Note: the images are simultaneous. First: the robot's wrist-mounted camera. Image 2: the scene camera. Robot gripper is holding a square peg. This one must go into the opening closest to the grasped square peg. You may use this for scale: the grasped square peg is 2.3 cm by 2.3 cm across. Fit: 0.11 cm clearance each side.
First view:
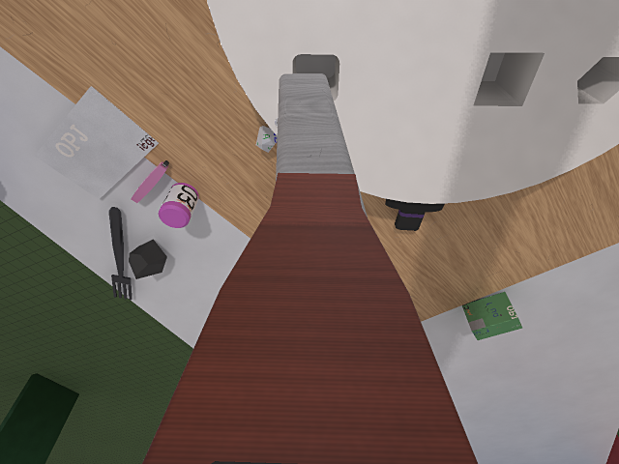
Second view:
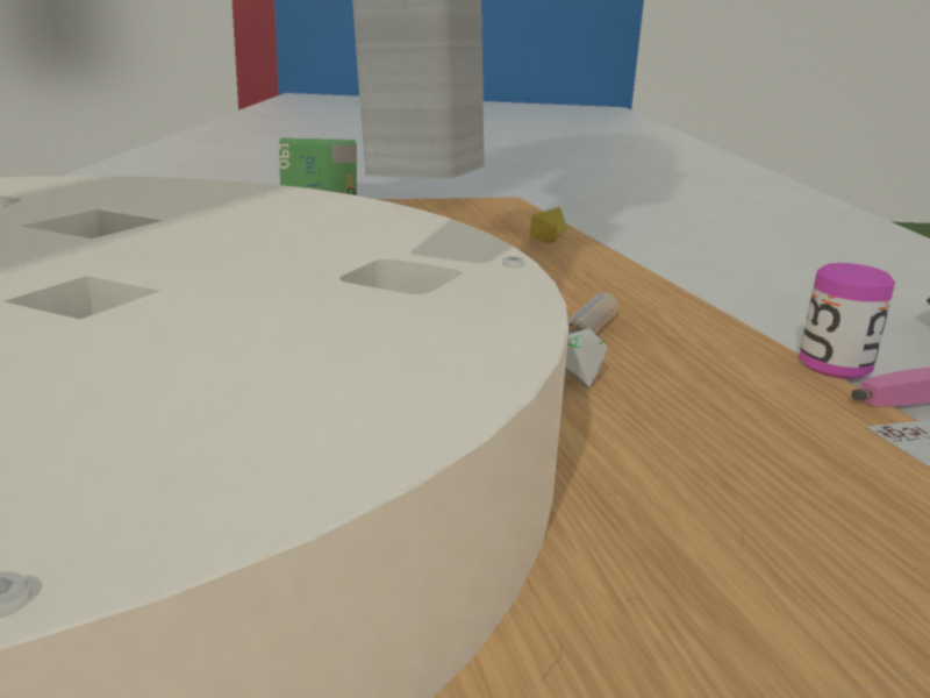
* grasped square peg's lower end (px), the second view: (426, 170)
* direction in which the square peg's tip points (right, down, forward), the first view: [-0.06, -0.65, 0.75]
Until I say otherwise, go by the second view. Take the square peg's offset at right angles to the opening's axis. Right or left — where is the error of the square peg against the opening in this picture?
Right
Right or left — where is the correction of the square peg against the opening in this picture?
Left
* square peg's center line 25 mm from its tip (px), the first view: (305, 119)
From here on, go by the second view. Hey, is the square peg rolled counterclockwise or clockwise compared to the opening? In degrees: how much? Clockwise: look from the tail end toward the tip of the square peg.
0 deg
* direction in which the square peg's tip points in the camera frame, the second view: [0.03, 0.93, 0.36]
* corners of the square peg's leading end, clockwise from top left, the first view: (278, 73), (327, 73), (326, 120), (281, 121)
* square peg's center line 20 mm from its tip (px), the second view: (422, 81)
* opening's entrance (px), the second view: (401, 275)
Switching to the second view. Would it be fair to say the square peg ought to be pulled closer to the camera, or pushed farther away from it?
pushed
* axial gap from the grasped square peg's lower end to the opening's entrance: 27 mm
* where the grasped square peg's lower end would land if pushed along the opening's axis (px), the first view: (304, 79)
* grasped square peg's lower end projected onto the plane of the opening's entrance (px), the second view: (423, 279)
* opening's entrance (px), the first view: (315, 79)
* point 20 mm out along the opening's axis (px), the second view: (402, 196)
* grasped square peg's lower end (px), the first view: (303, 98)
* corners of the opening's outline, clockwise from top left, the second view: (332, 280), (382, 257), (467, 271), (424, 296)
